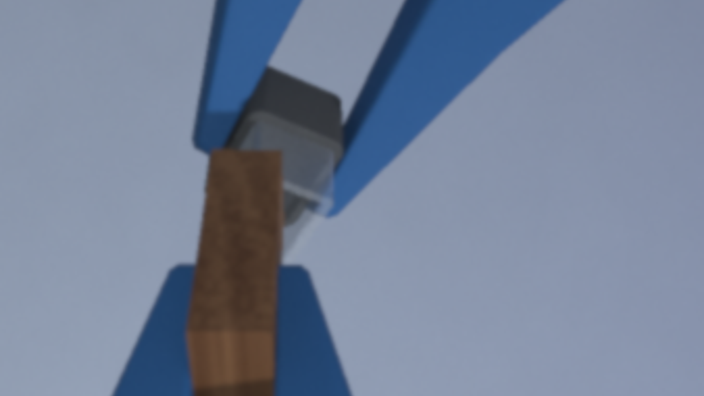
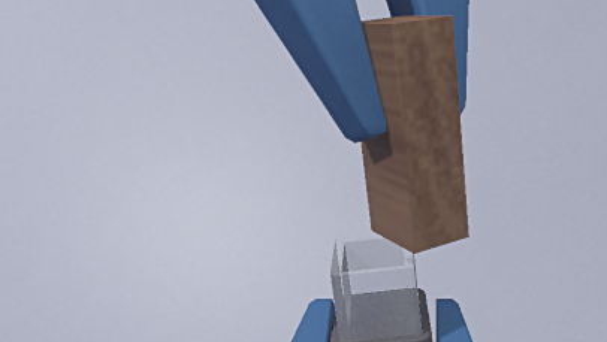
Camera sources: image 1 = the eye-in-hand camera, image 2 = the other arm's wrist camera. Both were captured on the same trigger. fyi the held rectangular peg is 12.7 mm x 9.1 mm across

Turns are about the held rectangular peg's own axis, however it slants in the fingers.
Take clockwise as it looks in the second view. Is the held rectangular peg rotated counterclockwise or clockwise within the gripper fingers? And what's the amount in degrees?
0°
